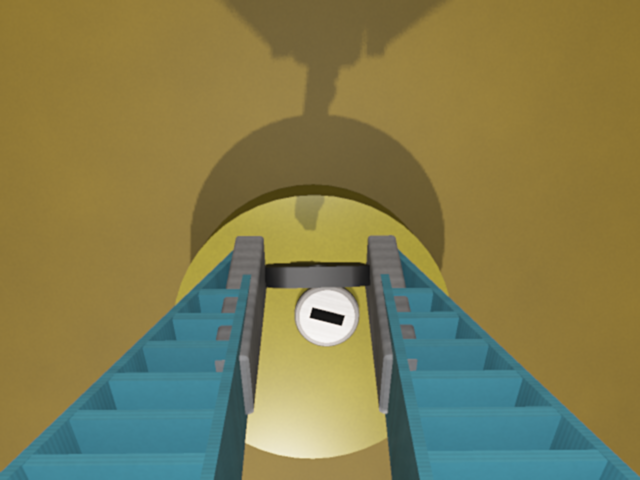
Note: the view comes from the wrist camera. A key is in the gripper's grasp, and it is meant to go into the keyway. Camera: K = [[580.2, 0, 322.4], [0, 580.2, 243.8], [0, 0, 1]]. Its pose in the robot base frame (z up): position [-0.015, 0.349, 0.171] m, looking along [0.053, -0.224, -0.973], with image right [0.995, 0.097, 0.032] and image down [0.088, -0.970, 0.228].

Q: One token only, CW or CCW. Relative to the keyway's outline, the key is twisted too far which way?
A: CCW
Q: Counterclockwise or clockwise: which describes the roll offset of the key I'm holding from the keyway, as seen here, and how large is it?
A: Counterclockwise, 15.7°.
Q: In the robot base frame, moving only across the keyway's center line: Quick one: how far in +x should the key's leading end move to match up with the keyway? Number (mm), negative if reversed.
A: 6.6
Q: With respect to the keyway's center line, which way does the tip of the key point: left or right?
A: Left
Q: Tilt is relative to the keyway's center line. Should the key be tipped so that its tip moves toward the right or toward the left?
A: Its tip should move toward the right.
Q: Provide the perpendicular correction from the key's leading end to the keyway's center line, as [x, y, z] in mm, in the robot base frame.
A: [6.6, -15.3, 0.0]
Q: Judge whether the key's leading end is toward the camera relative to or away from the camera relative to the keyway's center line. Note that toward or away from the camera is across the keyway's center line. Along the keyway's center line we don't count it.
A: Toward
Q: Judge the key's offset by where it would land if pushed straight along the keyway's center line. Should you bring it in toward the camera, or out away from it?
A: Out away from it
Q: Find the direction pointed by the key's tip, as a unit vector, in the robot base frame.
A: [-0.03, -0.22, -0.98]
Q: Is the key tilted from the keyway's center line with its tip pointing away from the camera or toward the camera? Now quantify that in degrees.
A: 12.3° away
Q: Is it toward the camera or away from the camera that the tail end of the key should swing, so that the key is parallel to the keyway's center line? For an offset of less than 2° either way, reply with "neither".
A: Away
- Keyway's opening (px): (327, 316)
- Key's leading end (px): (307, 266)
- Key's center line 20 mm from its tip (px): (312, 270)
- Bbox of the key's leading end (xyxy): [302, 260, 313, 271]
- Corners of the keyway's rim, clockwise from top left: (312, 306), (345, 315), (342, 326), (308, 318)
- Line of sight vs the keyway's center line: 20.4°
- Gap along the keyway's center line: 7.0 mm
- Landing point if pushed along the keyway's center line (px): (307, 259)
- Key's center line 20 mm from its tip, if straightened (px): (308, 290)
